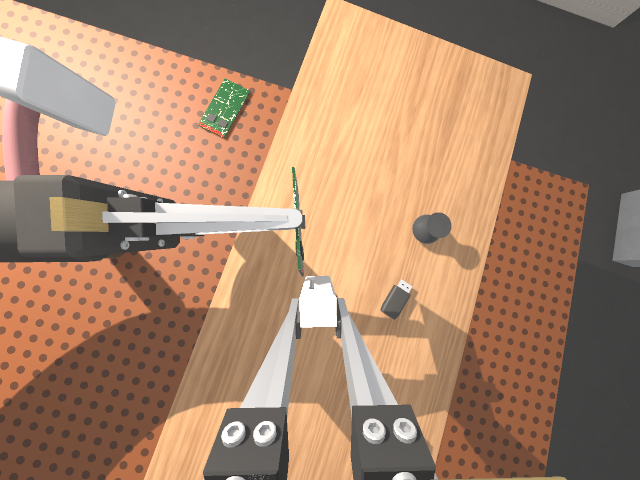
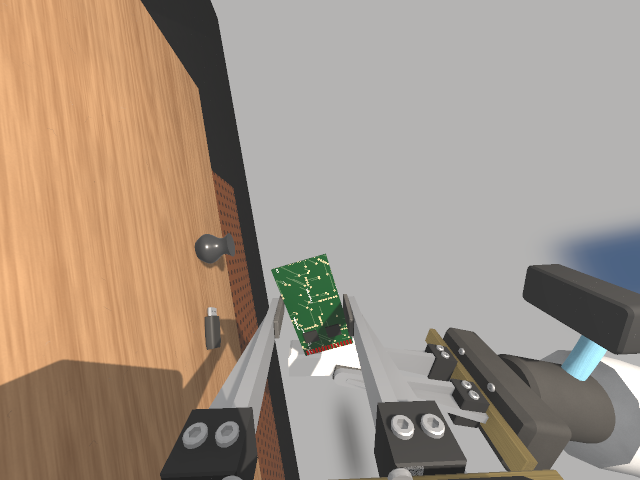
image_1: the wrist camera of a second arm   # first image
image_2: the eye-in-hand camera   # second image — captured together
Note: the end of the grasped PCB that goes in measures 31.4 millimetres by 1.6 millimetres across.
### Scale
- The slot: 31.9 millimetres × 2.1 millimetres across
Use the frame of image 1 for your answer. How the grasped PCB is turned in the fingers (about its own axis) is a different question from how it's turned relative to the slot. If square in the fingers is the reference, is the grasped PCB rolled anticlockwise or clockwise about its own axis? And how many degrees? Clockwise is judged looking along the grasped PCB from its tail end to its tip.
1° anticlockwise

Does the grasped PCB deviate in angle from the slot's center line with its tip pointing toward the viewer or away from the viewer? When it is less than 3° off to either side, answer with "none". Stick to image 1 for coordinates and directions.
Toward

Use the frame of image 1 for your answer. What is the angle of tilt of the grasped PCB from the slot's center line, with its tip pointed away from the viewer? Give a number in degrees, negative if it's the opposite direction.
-16

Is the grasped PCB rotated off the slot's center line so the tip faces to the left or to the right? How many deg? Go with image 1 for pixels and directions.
3° right

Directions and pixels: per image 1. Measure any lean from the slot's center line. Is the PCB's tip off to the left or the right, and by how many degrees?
The right, 3°

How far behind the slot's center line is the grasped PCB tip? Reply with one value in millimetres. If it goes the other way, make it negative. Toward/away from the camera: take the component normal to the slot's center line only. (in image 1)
3.2

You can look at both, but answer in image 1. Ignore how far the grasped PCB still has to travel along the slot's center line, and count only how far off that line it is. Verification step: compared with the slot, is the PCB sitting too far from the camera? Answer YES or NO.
YES

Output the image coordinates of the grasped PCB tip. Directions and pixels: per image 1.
[301, 273]

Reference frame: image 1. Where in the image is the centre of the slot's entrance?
[312, 283]

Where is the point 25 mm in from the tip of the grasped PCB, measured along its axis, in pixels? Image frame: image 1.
[298, 234]

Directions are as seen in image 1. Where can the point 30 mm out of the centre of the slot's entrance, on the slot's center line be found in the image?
[311, 233]

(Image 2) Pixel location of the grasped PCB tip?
[329, 349]

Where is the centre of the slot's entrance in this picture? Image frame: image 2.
[333, 349]

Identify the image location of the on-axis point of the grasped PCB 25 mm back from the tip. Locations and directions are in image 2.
[318, 317]

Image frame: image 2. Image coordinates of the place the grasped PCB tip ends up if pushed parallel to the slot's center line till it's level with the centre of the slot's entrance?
[329, 356]

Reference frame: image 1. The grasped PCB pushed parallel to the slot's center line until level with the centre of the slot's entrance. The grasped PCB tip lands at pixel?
[301, 282]
